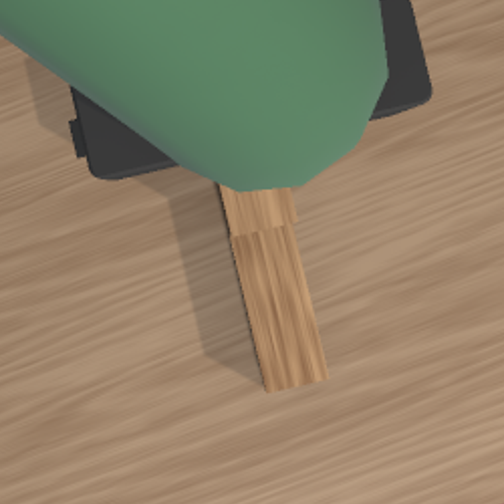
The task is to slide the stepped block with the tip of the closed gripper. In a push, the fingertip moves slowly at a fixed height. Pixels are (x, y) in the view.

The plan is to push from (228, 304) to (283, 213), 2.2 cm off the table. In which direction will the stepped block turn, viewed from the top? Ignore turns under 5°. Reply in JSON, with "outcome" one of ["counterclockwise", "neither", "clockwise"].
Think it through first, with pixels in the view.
In the view, it goes mostly up.
The center of mass is at (264, 243).
The push's line passes through the center of mass.
Pushing up, through the center of mass, slides it with almost no turn.
Answer: {"outcome": "neither"}
